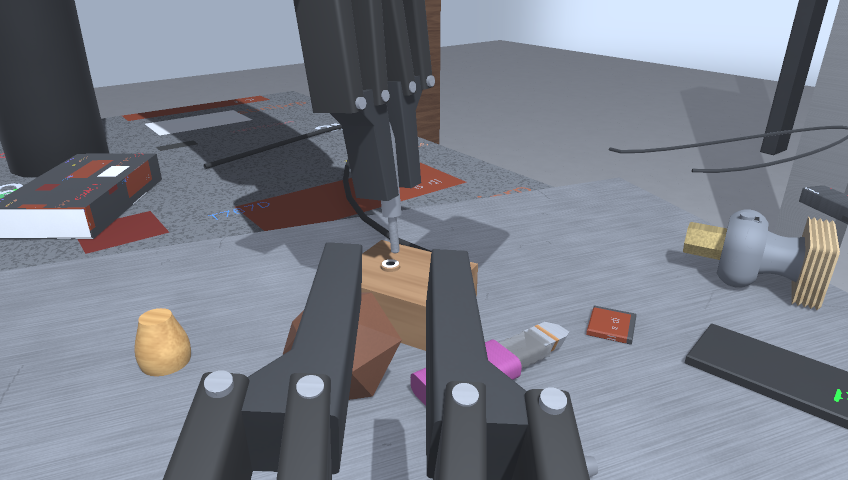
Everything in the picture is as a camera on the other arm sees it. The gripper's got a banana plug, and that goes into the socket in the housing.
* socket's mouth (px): (390, 263)
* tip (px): (395, 252)
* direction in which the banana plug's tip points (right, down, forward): [0.07, 0.95, 0.32]
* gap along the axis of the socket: 0.0067 m
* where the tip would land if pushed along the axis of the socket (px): (395, 265)
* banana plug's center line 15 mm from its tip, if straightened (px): (394, 222)

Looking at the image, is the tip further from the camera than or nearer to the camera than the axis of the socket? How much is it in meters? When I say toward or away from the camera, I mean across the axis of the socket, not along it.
nearer, 0.0019 m

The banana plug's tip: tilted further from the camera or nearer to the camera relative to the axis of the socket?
nearer

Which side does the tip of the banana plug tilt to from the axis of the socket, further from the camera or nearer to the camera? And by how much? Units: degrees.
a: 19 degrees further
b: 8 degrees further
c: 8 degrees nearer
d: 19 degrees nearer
c
